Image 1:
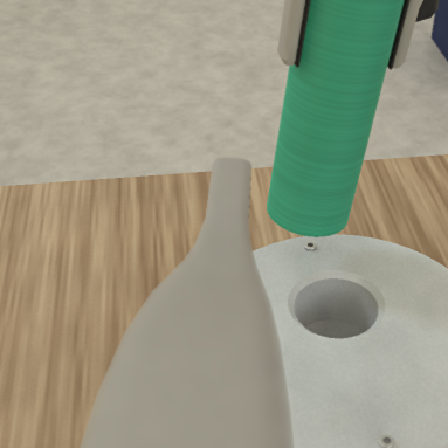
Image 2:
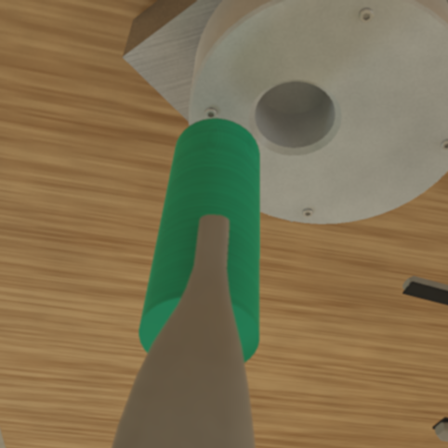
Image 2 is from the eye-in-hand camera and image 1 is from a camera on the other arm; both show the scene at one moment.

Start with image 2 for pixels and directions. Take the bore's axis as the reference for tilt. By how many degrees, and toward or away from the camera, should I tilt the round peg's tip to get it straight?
8.3 degrees, toward the camera.
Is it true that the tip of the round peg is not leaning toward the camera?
Yes
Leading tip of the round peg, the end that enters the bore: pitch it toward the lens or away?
Toward the lens
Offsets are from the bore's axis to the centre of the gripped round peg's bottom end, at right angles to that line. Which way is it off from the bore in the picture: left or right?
Left
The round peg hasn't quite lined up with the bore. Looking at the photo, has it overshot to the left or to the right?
It has overshot to the left.
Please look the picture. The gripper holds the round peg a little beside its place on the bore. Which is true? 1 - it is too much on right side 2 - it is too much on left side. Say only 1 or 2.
2
